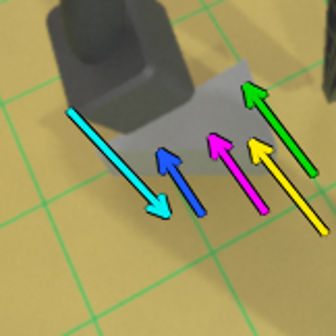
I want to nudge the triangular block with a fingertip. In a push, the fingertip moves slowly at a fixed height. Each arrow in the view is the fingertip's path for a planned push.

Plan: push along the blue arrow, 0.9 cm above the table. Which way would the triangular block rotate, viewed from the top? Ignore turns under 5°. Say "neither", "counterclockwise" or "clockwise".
clockwise

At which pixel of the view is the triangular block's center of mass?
(209, 133)

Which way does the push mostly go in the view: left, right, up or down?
up
